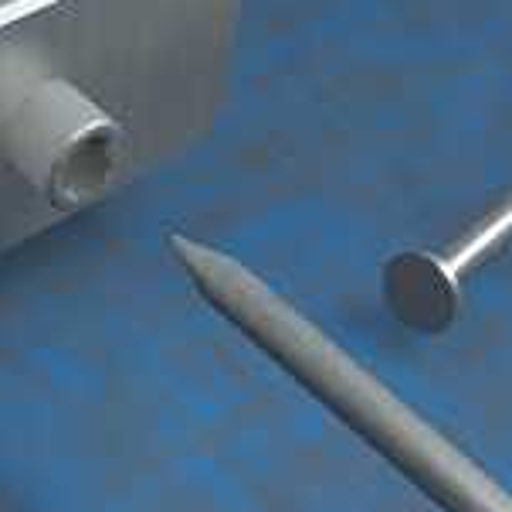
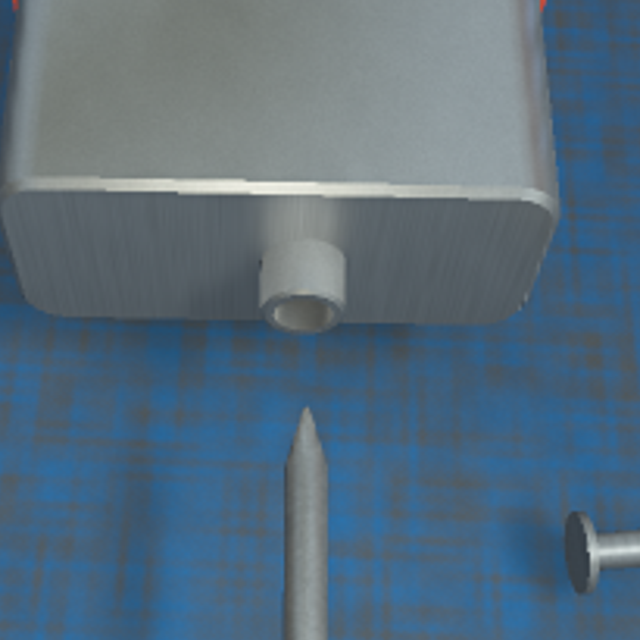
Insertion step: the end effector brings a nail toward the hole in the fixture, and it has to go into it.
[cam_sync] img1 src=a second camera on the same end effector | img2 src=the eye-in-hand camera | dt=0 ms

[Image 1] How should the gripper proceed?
It's lined up and straight, so push it straight in.
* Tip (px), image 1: [172, 238]
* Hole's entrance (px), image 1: [88, 167]
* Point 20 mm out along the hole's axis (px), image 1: [241, 300]
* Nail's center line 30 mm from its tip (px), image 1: [420, 454]
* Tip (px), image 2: [306, 408]
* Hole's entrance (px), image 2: [303, 315]
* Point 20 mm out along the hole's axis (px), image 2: [303, 489]
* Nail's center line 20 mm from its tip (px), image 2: [305, 594]
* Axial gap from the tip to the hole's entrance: 1.10 cm
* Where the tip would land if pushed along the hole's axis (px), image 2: [306, 315]
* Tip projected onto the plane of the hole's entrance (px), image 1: [90, 167]
